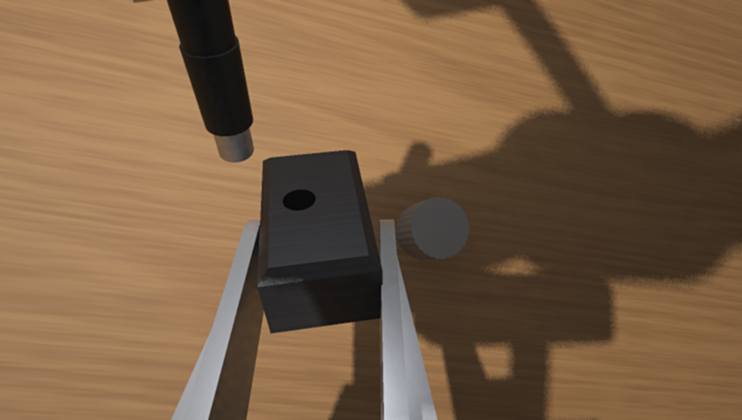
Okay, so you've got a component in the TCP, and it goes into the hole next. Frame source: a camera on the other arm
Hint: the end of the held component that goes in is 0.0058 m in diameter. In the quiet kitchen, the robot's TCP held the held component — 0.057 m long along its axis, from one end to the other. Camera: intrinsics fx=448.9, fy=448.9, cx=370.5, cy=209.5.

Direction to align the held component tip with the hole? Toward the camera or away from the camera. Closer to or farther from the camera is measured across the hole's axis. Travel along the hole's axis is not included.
Away
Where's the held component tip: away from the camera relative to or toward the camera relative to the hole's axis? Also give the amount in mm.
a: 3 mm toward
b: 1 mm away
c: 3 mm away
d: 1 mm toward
a
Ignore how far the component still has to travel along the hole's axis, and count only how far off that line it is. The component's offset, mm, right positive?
-9 mm
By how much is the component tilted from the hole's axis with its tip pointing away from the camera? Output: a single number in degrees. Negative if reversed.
6
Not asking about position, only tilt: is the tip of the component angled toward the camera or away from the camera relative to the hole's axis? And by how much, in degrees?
6° away
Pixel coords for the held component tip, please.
(236, 151)
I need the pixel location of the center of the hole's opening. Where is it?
(299, 199)
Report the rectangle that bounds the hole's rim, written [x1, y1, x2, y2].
[282, 189, 315, 210]
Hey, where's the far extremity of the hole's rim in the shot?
(296, 189)
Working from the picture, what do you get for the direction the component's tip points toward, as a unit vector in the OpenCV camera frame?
[-0.02, 0.67, 0.74]
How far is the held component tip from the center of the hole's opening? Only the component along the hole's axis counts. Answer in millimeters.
15 mm
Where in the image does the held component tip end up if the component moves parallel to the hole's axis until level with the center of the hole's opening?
(253, 217)
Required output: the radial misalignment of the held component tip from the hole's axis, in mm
10
